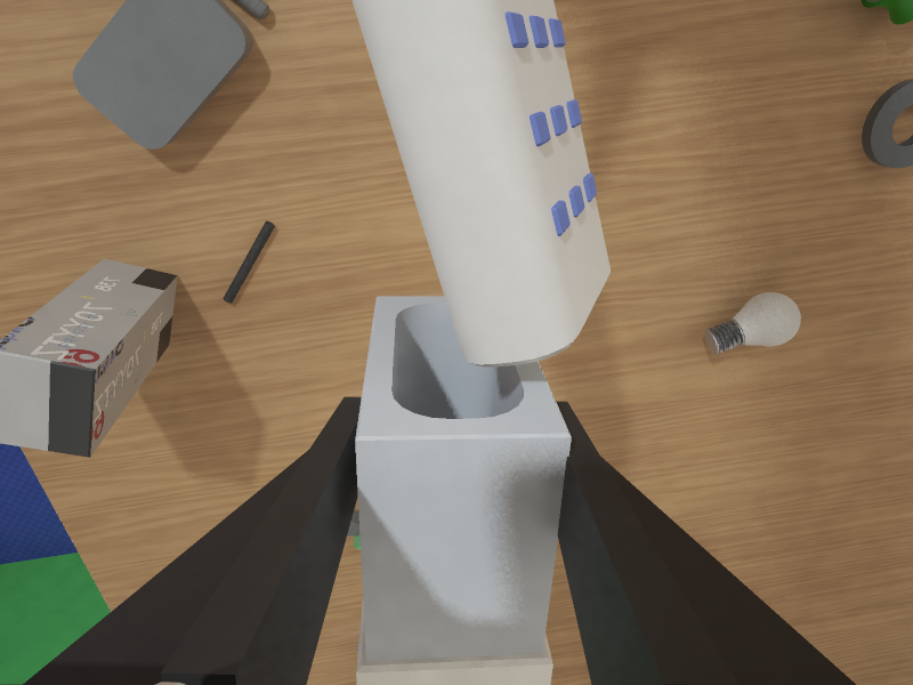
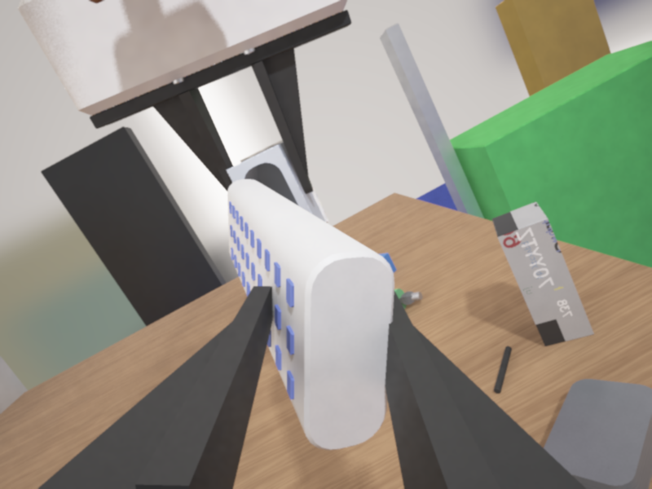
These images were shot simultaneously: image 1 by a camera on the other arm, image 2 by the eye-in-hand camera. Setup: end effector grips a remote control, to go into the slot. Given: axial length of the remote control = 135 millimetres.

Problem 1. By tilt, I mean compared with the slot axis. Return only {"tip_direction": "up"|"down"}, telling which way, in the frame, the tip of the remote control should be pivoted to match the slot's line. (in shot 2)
{"tip_direction": "up"}
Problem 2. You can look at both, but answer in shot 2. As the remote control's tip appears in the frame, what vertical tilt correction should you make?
Tip tilted up
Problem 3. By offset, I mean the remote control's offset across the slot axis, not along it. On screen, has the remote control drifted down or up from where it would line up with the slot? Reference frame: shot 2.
Down
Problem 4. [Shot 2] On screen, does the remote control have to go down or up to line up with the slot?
Up
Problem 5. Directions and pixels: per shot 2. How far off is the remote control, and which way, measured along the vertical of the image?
6.8 mm toward the bottom
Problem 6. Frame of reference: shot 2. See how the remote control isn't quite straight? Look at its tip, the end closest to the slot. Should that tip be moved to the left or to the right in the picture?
Right
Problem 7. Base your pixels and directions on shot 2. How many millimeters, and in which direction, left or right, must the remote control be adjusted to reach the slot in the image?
13.9 mm, right
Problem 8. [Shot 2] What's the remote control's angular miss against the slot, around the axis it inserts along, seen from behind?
27 degrees clockwise
